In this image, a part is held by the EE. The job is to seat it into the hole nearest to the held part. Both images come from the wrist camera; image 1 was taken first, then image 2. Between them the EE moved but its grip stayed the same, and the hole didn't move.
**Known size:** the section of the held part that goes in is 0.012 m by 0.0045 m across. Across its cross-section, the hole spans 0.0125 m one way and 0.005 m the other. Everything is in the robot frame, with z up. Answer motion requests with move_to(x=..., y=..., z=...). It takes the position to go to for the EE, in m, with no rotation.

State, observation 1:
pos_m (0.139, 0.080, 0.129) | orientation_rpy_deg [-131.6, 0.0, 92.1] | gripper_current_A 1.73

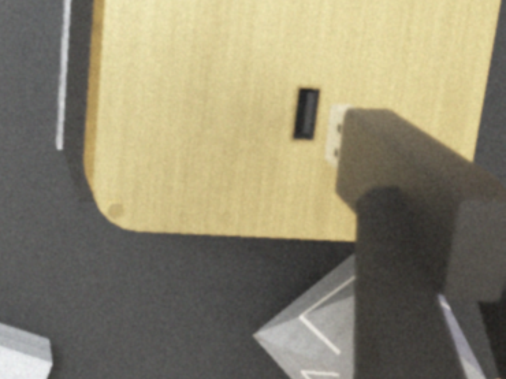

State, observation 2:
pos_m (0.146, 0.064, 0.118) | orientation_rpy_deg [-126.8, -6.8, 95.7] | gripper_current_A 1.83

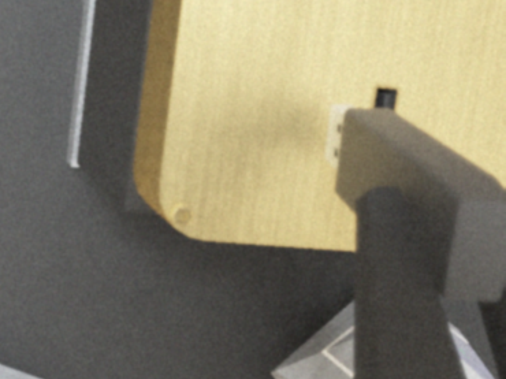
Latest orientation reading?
[-126.8, -6.8, 95.7]

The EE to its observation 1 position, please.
move_to(x=0.139, y=0.080, z=0.129)
